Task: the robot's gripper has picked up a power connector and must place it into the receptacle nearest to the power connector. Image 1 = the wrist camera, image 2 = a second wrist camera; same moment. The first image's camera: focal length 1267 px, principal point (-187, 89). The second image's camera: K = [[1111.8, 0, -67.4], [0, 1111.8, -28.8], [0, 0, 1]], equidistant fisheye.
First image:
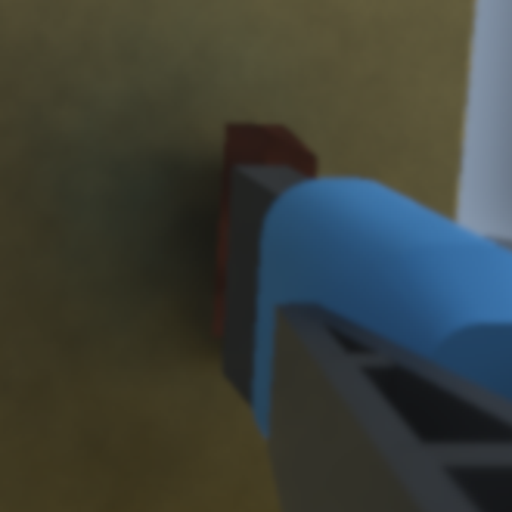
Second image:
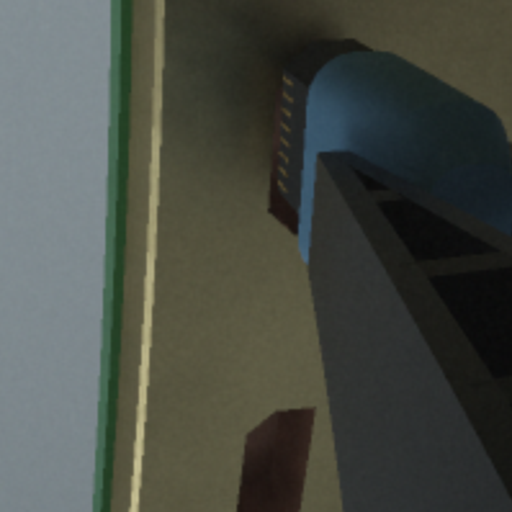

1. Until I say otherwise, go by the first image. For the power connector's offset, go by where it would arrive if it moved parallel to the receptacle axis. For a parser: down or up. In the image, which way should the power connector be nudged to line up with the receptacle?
up
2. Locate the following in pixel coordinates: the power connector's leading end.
(270, 269)
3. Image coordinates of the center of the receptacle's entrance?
(265, 231)
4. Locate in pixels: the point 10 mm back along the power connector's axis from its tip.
(307, 300)
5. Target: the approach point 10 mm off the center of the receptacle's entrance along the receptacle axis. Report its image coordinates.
(302, 258)
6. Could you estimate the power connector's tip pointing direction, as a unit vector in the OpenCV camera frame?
[0.00, -0.15, 0.99]
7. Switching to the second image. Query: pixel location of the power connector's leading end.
(314, 127)
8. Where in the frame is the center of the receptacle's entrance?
(308, 150)
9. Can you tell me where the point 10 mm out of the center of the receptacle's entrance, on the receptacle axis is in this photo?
(335, 176)
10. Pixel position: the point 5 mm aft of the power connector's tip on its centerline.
(328, 139)
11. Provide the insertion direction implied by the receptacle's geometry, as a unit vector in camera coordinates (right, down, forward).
[0.00, -0.15, 0.99]
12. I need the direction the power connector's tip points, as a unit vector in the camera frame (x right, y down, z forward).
[0.00, -0.15, 0.99]
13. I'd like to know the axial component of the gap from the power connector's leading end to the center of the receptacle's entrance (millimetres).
1.7
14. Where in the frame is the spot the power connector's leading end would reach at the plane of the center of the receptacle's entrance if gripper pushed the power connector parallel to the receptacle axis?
(310, 123)
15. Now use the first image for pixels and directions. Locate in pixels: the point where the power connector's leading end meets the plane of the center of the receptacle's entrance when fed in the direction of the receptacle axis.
(264, 265)
